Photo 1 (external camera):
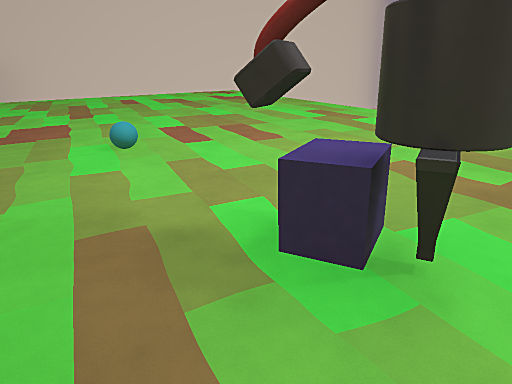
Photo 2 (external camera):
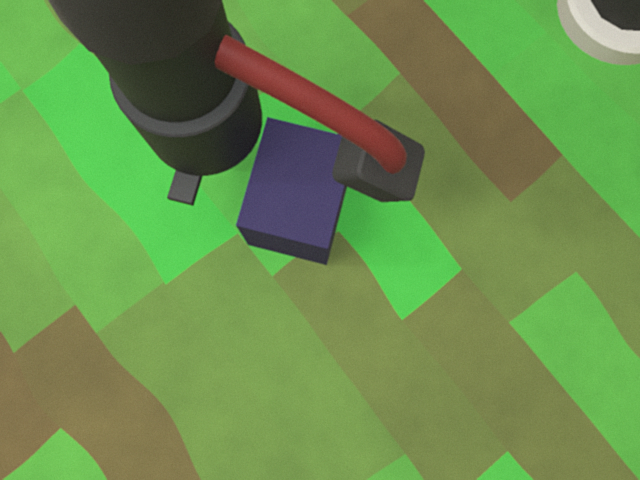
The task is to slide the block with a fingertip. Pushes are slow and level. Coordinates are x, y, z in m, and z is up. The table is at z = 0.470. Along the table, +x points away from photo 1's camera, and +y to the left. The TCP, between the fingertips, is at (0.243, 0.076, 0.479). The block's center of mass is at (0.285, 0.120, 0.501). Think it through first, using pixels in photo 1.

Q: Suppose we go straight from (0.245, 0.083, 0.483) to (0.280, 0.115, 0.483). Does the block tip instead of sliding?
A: Center of mass: (336, 196)
Path: (412, 247) to (343, 223)
The push is 0.013 m up, and the edge of the base is 0.029 m past the center of mass.
Tipping takes table friction over about 2.2, and most tables have less.
Answer: No.
